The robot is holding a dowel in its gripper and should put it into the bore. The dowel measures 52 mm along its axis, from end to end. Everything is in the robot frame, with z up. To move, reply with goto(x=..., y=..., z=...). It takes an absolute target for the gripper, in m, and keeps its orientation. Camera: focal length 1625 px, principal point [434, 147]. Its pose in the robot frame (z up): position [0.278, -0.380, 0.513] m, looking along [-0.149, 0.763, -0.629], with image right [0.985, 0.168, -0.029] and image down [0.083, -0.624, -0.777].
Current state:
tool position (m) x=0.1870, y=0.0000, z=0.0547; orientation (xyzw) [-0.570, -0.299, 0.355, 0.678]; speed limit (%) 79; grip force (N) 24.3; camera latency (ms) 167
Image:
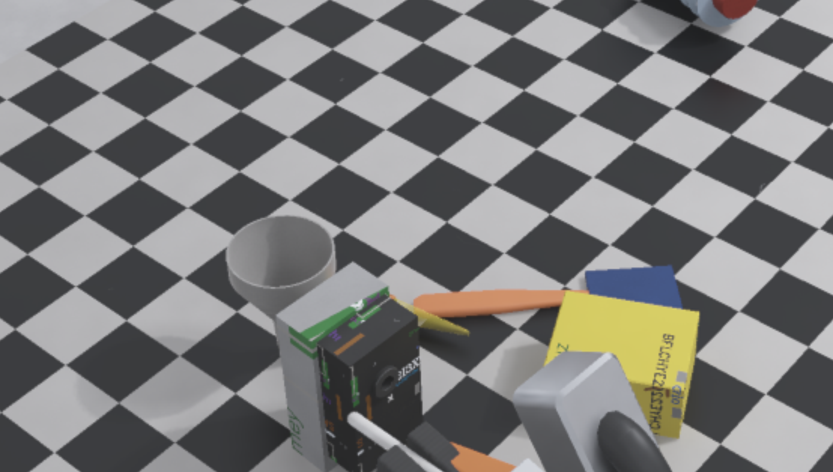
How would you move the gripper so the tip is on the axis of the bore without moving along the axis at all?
goto(x=0.1997, y=0.0183, z=0.0526)
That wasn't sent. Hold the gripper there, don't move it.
goto(x=0.1870, y=0.0000, z=0.0547)
